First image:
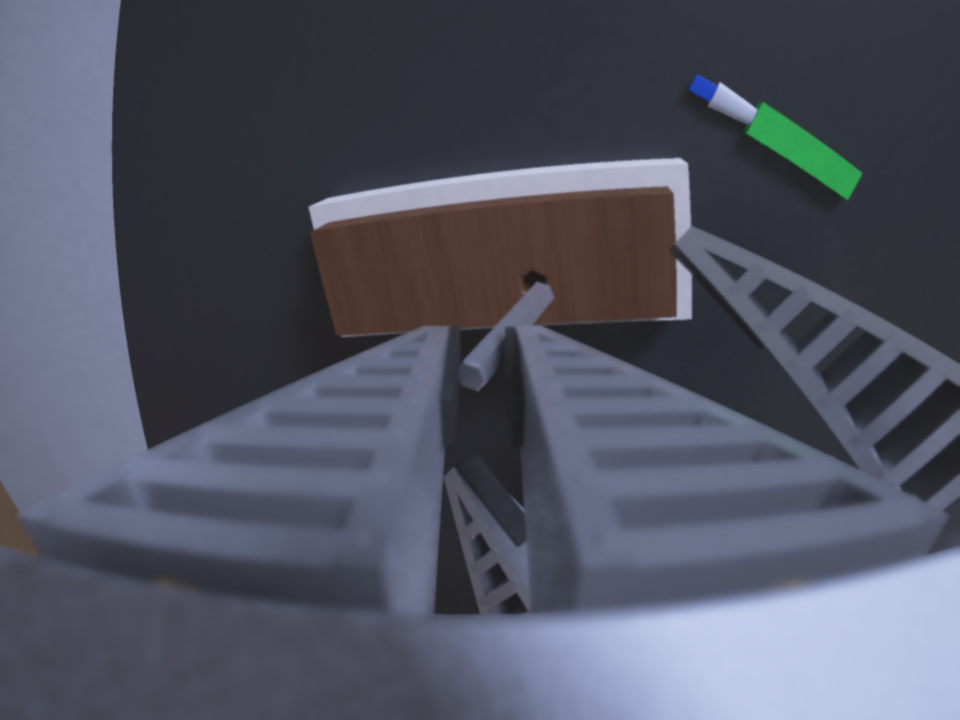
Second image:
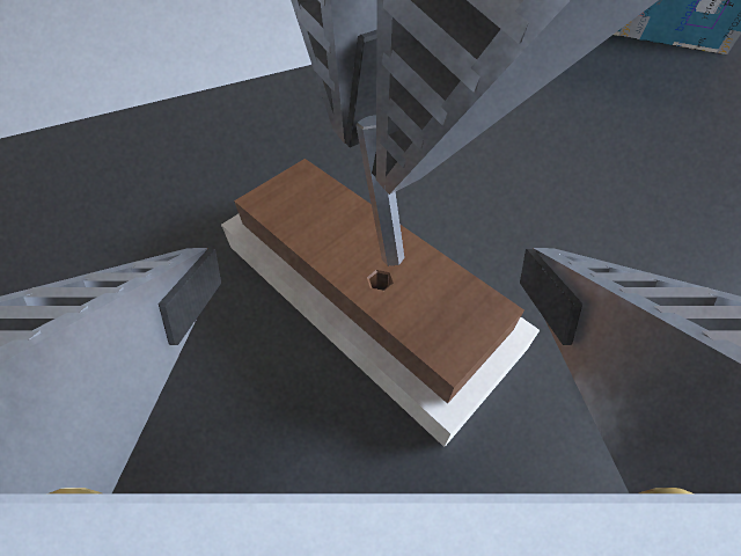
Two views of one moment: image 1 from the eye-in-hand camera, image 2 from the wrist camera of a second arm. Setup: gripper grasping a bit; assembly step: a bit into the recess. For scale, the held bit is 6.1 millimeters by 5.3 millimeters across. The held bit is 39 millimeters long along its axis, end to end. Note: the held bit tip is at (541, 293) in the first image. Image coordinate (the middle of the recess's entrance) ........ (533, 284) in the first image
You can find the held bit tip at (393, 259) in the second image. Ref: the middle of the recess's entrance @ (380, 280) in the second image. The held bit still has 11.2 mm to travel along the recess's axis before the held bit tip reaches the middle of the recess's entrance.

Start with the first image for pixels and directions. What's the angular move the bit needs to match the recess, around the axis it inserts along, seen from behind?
15 degrees clockwise

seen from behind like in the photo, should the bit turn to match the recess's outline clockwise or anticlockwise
clockwise

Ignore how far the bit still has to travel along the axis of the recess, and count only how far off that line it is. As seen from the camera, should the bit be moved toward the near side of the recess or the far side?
far

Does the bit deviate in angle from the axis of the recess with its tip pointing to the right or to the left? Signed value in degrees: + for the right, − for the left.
11

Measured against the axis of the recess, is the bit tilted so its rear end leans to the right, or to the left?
left

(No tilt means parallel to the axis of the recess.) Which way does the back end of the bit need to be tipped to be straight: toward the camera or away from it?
The back end needs to be tipped toward the camera.

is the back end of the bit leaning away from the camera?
yes
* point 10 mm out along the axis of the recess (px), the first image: (528, 298)
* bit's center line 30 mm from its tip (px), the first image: (490, 352)
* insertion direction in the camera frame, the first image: [0.20, -0.47, 0.86]
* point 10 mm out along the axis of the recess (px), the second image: (380, 258)
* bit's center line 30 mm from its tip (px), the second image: (376, 160)
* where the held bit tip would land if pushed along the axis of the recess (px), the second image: (391, 283)
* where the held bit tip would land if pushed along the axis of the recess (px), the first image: (546, 278)

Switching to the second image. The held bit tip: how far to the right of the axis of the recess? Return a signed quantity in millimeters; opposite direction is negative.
3.5

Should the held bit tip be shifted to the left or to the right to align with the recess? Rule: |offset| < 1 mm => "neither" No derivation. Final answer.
left
